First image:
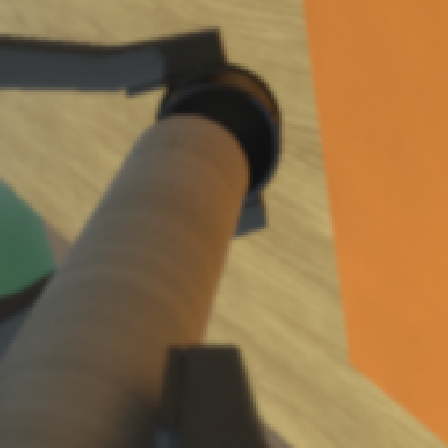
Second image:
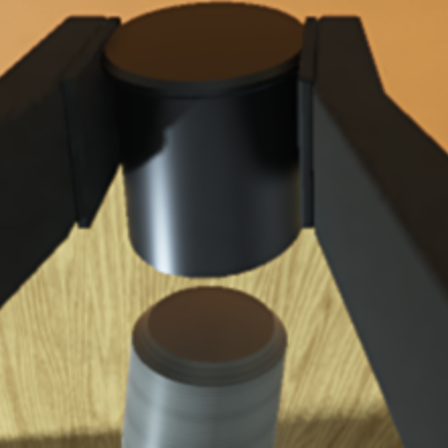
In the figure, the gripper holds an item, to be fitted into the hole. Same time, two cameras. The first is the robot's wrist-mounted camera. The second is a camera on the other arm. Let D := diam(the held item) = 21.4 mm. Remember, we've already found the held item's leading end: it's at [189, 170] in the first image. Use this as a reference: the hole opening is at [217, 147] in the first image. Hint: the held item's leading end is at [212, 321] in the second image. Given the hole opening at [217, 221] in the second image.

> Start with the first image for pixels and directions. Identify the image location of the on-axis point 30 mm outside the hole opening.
[216, 179]

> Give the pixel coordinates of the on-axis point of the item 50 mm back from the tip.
[133, 297]

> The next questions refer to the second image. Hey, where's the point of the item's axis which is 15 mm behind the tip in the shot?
[201, 417]

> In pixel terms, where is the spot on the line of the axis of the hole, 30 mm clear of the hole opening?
[226, 390]

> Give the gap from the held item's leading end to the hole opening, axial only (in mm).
12 mm

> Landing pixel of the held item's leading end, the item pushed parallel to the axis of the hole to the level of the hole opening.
[207, 246]

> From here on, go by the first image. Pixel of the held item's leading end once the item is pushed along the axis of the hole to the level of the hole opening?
[191, 157]

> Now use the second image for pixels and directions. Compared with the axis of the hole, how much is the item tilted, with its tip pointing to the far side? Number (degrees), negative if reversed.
8

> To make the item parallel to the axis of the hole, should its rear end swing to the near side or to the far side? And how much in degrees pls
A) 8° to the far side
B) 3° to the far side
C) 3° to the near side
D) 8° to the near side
A

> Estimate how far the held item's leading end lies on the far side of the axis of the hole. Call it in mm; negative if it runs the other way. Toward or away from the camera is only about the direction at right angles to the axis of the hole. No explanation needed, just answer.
-5

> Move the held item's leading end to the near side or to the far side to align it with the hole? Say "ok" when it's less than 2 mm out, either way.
far side

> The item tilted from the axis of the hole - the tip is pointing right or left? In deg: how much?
right, 9°

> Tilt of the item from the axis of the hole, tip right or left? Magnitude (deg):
right, 9°

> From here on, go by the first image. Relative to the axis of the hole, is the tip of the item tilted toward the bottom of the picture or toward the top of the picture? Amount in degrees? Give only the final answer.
up, 9°

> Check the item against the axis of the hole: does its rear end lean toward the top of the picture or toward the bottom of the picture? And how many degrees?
down, 9°

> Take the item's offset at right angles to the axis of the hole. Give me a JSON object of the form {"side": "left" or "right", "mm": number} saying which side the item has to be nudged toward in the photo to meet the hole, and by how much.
{"side": "right", "mm": 5}

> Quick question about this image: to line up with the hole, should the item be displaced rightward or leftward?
It should be displaced rightward.
